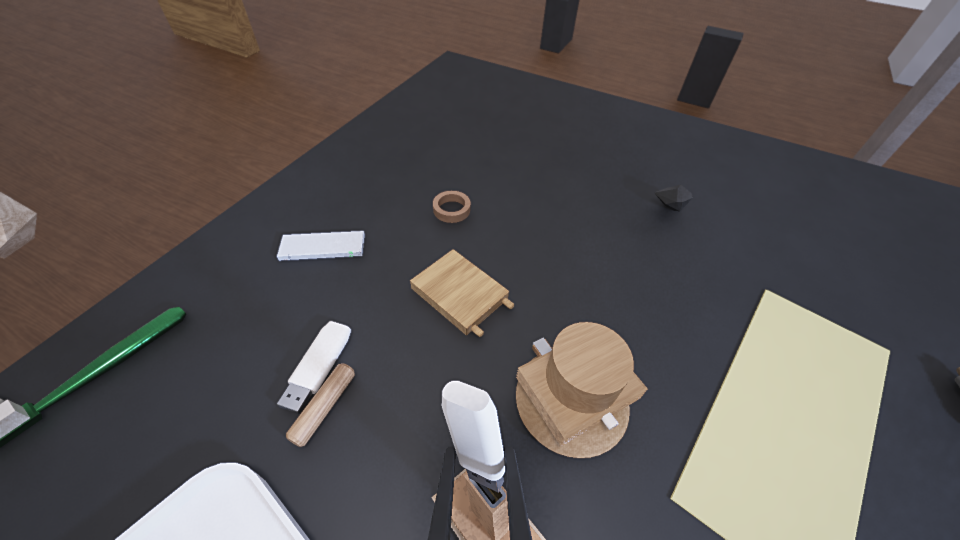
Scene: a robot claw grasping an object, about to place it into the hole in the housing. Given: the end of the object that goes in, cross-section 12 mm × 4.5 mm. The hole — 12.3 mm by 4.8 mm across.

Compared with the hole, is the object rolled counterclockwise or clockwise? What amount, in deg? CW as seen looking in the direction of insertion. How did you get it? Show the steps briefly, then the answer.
Across its leading end, its midline runs from [471, 472] to [501, 486]
Matched to the hole, that would run from [475, 466] to [497, 492]
So it's rolled about 24° counterclockwise
Final answer: 24° counterclockwise
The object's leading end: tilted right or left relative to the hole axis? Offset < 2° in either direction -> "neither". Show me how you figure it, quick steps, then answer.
Leading end at [486, 479]
50 mm back along its center line: [466, 398]
If it were straight, that would be at [478, 412]
The difference has a component of 10.4 px left
At about 3.67 px/mm, that's 10.4 / 3.67 = 2.8 mm
Its tail end leans asin(2.8 / 50) = 3° that way, so its leading end points right
Final answer: Right
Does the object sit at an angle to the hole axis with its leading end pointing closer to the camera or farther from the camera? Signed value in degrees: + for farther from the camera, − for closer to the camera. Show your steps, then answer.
If it were straight, the object would be seen about 19° from end-on
It's seen about 25° from end-on
Its tail end leans 25 - 19 = 6° farther from the camera, so its leading end points closer to the camera
Final answer: -6
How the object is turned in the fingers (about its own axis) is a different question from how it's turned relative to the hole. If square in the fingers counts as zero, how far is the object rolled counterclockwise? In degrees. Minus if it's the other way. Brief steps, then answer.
Across its leading end, its midline runs from [471, 472] to [501, 486]
Square in the fingers, that would run from [469, 480] to [503, 478]
So it's rolled about 28° clockwise
Final answer: -28
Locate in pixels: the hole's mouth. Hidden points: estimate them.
[487, 486]
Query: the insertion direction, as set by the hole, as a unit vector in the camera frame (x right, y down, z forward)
[0.05, 0.71, 0.70]
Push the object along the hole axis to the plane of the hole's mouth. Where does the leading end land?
[486, 486]
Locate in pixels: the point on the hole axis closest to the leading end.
[486, 479]
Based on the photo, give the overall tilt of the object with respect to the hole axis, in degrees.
6
